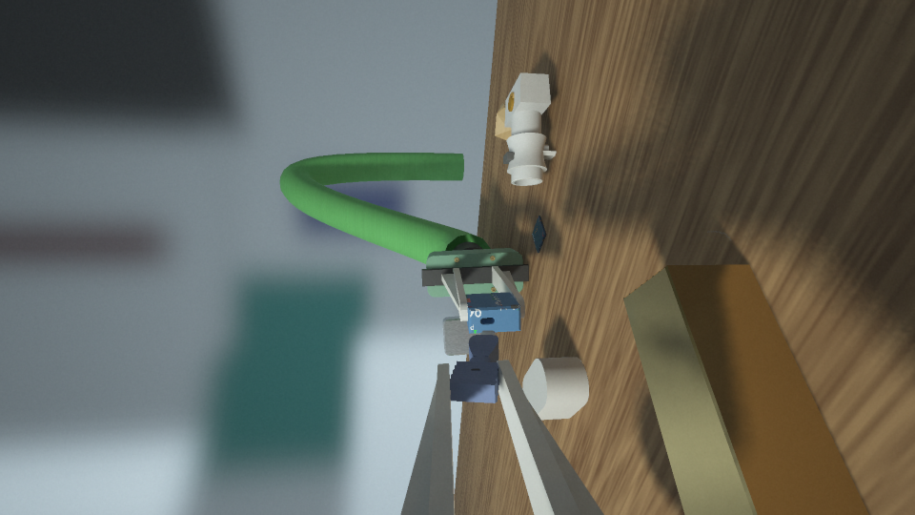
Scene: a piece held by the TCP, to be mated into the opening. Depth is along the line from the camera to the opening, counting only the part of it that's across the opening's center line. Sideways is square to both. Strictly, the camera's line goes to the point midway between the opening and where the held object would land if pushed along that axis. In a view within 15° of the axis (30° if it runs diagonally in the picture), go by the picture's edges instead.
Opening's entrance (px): [487, 321]
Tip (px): [488, 332]
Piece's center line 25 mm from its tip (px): [483, 351]
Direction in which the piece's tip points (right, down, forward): [0.17, -0.13, 0.98]
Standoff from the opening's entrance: 25 mm
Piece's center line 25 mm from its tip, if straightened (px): [495, 351]
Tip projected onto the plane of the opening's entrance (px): [483, 318]
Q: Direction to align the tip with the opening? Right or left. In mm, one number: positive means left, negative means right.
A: -2
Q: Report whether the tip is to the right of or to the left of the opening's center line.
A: Left
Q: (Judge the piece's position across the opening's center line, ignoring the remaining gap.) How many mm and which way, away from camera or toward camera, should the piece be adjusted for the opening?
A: 2 mm away from the camera.
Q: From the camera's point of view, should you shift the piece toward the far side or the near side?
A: The far side
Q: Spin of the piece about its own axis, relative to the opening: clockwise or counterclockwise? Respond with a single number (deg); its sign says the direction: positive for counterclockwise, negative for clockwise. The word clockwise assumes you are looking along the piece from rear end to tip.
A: 0
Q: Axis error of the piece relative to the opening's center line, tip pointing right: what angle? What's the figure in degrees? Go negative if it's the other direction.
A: 11
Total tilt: 12°
